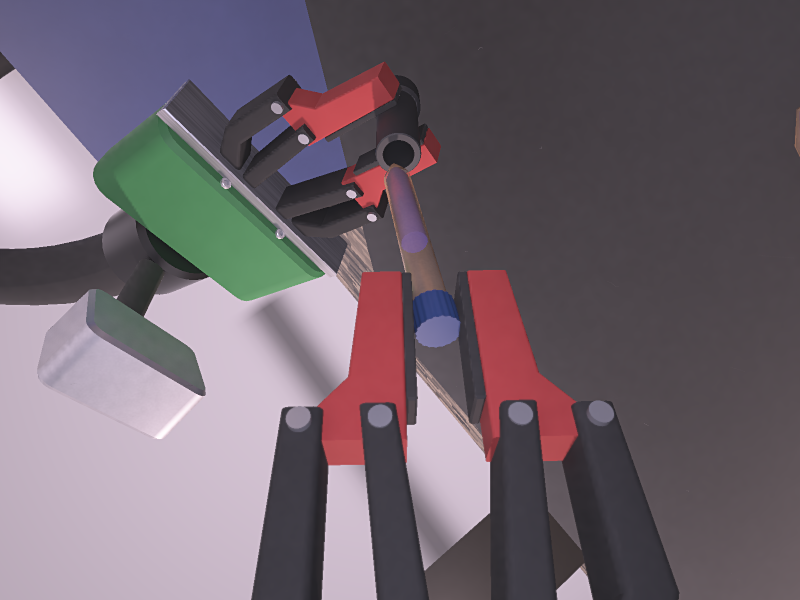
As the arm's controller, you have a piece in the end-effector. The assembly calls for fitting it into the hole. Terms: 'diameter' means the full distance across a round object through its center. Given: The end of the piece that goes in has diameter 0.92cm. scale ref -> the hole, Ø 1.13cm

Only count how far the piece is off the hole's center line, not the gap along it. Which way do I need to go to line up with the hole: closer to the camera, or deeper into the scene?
Closer to the camera.
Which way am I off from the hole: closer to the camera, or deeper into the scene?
Deeper into the scene.
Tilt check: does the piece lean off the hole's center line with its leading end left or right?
left
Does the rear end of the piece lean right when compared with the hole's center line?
yes
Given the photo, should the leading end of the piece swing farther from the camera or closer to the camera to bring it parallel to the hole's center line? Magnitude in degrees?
1 degree closer
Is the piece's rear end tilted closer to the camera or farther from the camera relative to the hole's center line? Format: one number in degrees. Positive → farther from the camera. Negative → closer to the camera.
-1
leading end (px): (393, 166)
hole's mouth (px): (398, 154)
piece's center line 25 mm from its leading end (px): (404, 207)
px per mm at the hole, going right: 2.8
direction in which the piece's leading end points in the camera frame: [-0.15, -0.70, 0.70]
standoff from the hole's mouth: 4 mm
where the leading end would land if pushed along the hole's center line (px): (393, 160)
